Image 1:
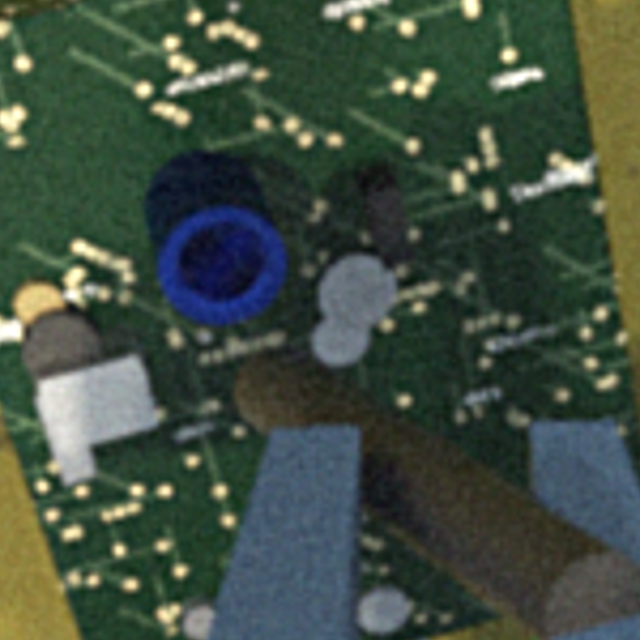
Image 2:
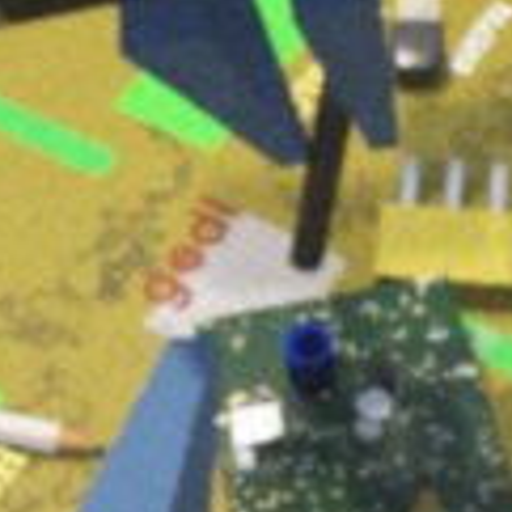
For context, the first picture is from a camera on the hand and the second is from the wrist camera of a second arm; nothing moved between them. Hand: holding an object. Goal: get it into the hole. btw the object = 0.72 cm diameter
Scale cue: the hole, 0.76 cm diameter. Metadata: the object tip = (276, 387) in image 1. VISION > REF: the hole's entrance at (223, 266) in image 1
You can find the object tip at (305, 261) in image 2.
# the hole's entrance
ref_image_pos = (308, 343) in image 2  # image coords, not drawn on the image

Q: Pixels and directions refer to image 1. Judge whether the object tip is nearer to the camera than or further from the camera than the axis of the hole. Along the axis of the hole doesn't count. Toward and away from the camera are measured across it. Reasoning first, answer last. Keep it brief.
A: Image 1: tip at (276, 387), hole at (223, 266)
Image 2: tip at (305, 261), hole at (308, 343)
Let g be the gap along the axis, d the offset away from image 1's camera, and s the offset to the right in image 1
s ≈ 1.2 mm
In image 1 it looks 10.3 mm out along the axis: 0.44 g + 0.9 d - 0.01 s = 10.3
In image 2 it looks 16.6 mm out along the axis: 0.55 g - 0.82 d + 0.15 s = 16.6
Solving: g = 27.1 mm, d = -1.8 mm
Answer: nearer
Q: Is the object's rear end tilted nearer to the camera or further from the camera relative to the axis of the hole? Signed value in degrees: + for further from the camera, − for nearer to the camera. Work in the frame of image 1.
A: -10
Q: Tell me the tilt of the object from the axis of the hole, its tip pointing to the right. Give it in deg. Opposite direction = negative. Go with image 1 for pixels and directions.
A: -14
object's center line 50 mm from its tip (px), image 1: (555, 581)
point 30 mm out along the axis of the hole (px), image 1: (274, 427)
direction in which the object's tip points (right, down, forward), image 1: [-0.38, -0.30, 0.88]
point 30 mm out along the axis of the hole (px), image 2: (301, 261)
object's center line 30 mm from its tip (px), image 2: (329, 139)
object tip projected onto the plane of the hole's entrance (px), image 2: (311, 335)
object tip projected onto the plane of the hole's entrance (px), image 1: (229, 245)
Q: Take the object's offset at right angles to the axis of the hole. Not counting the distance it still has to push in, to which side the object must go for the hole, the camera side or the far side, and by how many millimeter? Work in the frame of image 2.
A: To the camera side, 2.0 mm.
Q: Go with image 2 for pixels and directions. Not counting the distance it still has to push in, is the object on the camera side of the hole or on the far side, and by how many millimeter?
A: On the far side, 2.0 mm.
